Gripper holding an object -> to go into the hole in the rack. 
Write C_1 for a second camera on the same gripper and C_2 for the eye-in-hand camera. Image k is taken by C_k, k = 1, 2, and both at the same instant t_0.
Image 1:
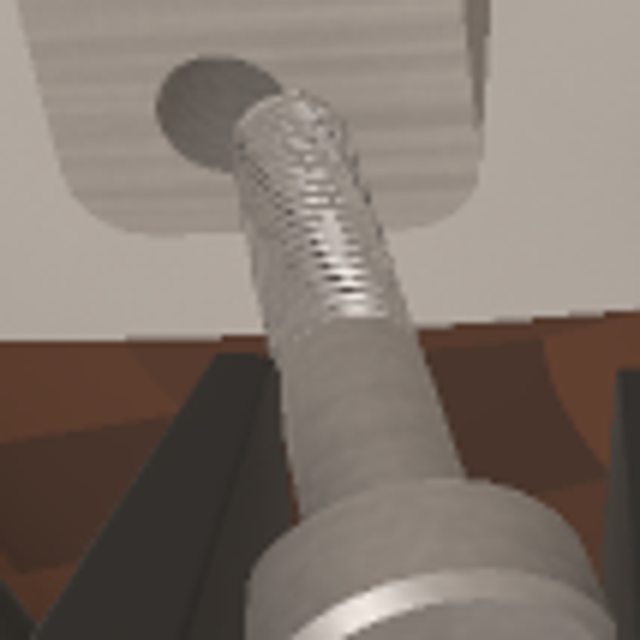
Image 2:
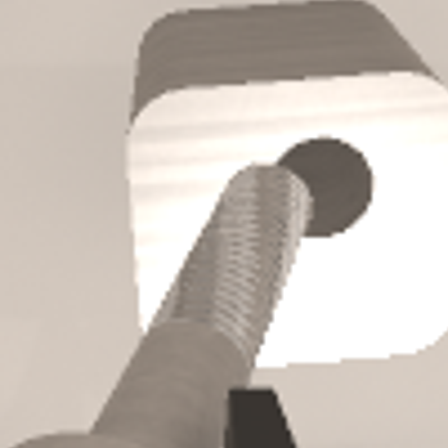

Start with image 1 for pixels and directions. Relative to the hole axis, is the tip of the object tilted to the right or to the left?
Left

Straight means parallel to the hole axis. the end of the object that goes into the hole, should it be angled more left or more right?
right

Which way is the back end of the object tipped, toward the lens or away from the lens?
Toward the lens

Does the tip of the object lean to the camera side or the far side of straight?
It leans to the far side, by 11°.

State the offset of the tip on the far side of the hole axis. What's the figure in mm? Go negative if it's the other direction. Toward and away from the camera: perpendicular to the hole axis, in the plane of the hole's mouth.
-1.6

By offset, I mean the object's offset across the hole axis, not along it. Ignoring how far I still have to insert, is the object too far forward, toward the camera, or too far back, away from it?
It's too far forward.
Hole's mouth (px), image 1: (225, 115)
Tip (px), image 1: (290, 143)
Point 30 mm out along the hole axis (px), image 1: (124, 430)
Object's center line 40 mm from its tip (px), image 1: (401, 565)
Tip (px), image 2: (268, 202)
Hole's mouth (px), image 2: (321, 188)
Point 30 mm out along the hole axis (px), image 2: (374, 348)
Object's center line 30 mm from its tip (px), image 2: (173, 406)
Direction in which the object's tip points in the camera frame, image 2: [0.32, -0.27, 0.91]
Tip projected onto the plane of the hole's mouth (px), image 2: (265, 189)
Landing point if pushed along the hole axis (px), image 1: (296, 117)
